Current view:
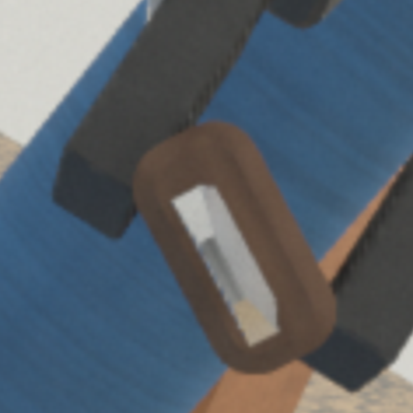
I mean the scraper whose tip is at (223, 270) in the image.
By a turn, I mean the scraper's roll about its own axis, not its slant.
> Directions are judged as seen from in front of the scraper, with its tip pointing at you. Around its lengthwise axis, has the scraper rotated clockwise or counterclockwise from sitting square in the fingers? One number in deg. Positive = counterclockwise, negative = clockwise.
-29

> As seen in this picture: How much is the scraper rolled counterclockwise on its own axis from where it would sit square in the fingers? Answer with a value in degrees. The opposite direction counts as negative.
-29

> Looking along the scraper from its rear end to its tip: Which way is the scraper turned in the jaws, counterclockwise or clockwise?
counterclockwise

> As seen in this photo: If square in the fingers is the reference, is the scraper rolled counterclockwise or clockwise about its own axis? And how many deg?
clockwise, 29°
